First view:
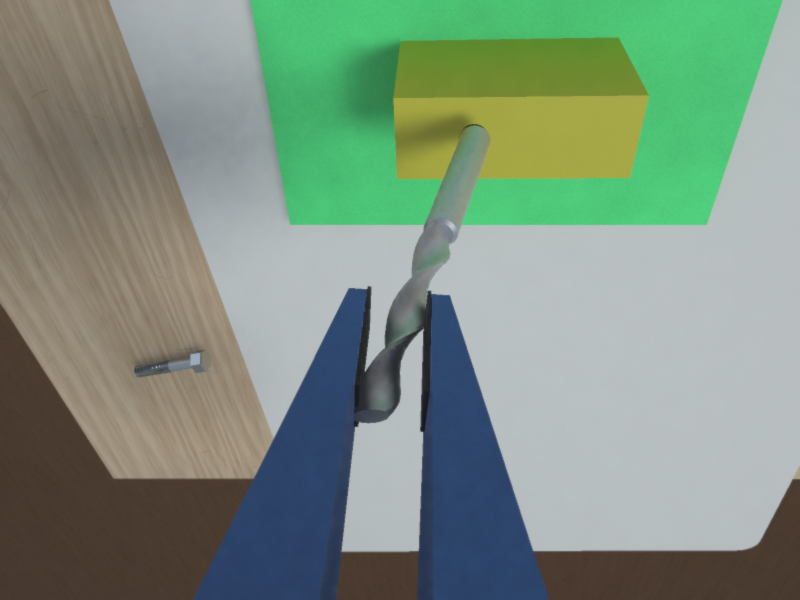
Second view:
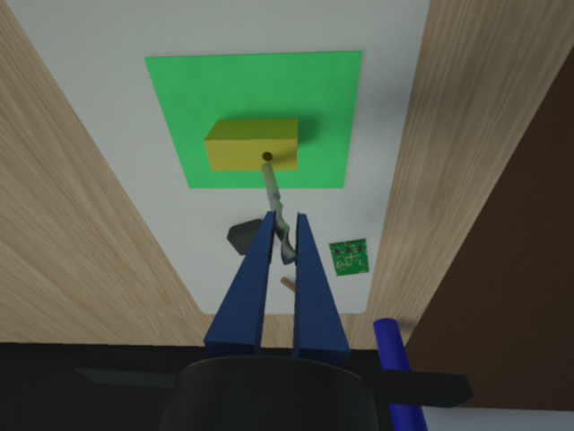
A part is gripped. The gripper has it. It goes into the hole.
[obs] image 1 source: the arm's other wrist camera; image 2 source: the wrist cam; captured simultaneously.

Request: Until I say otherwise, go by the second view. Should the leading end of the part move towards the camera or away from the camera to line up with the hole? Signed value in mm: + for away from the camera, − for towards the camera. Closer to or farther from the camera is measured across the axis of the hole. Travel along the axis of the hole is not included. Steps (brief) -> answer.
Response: The second view: leading end at (266, 166), hole at (267, 156)
The first view: leading end at (476, 137), hole at (473, 137)
Let g be the gap along the axis, d the offset away from the second view's camera, and s the offset to the right in the second view
s ≈ 0.8 mm
In the second view it looks 7.3 mm out along the axis: 0.48 g + 0.88 d = 7.3
In the first view it looks 0.1 mm out along the axis: 0.48 g - 0.82 d - 0.32 s = 0.1
Solving: g = 7.7 mm, d = 4.1 mm
Answer: -4.1

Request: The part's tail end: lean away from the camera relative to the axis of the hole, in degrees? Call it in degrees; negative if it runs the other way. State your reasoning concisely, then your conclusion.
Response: Leading end at (266, 166)
50 mm back along its center line: (276, 206)
If it were straight, that would be at (257, 210)
The difference has a component of 7.0 px towards the camera
At about 1.32 px/mm, that's 7.0 / 1.32 = 5.3 mm
Its tail end leans asin(5.3 / 50) = 6° that way, so its leading end points away from the camera
Answer: -6

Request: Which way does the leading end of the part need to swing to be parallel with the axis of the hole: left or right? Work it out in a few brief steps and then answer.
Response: Leading end at (266, 166)
50 mm back along its center line: (276, 206)
If it were straight, that would be at (257, 210)
The difference has a component of 18.0 px right
At about 1.72 px/mm, that's 18.0 / 1.72 = 10.5 mm
Its tail end leans asin(10.5 / 50) = 12° that way, so its leading end points left
Answer: right
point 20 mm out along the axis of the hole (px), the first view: (476, 175)
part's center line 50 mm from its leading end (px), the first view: (430, 258)
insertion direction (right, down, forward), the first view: [0.05, -0.67, 0.74]
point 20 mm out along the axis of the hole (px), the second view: (264, 170)
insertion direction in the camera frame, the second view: [0.05, -0.66, 0.75]
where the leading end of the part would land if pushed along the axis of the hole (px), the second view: (267, 161)
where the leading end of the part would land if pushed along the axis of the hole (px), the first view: (475, 123)
